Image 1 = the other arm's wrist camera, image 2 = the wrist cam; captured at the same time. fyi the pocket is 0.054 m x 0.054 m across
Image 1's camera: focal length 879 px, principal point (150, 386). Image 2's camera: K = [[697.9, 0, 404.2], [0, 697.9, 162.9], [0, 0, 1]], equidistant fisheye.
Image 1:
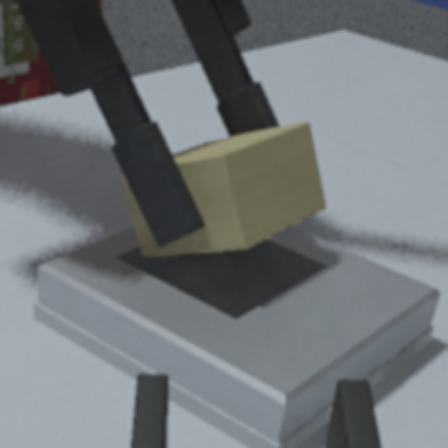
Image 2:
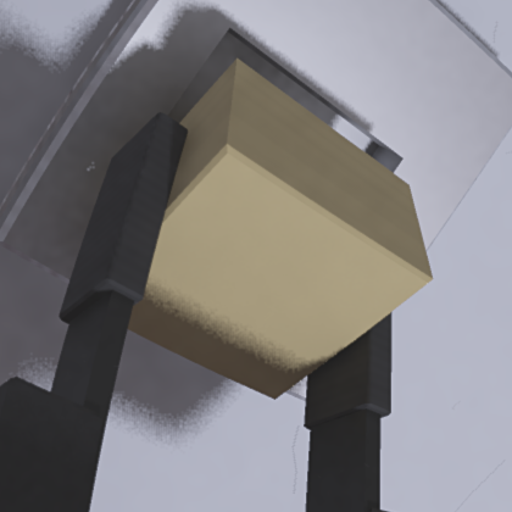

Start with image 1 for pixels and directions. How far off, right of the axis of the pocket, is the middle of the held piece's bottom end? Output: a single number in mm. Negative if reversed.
+2.9
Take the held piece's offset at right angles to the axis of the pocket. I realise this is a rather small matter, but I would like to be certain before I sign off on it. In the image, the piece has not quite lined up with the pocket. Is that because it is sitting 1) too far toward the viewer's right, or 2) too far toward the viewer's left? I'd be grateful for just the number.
1
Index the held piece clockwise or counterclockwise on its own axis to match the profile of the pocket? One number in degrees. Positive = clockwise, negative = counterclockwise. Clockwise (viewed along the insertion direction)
0.0
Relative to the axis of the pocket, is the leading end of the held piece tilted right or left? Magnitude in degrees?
21.2 deg right
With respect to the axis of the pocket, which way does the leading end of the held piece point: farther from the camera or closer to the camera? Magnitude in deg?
15.6 deg closer
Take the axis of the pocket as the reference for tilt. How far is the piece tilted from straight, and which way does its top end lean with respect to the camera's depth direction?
15.6 degrees, top end away from the camera
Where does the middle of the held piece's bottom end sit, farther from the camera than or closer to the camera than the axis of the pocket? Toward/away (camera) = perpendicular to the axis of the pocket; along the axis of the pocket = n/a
farther
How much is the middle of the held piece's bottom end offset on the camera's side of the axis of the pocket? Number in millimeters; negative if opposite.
-2.4
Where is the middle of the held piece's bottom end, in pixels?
(234, 233)
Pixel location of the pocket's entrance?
(222, 261)
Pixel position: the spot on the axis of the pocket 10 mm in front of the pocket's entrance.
(226, 236)
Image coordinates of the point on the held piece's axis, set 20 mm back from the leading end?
(221, 177)
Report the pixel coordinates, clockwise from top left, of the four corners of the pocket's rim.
(114, 257), (211, 214), (328, 266), (236, 319)
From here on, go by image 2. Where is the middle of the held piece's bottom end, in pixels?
(256, 194)
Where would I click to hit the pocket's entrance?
(254, 193)
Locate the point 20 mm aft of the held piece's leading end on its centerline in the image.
(254, 258)
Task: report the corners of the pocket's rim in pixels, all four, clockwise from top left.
(229, 27), (403, 158), (280, 335), (91, 232)
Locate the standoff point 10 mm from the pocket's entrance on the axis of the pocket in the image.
(266, 206)
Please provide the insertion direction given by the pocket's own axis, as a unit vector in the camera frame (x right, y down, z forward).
[-0.45, -0.24, 0.86]
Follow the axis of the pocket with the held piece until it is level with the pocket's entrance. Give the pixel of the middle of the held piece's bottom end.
(244, 182)
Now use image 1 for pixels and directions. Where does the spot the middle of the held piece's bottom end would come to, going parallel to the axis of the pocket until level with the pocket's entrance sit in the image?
(231, 259)
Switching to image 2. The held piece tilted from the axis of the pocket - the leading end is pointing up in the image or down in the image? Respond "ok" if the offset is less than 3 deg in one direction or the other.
up
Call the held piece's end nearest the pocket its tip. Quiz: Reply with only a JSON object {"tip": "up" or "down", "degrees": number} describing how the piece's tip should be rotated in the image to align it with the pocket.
{"tip": "down", "degrees": 19.8}
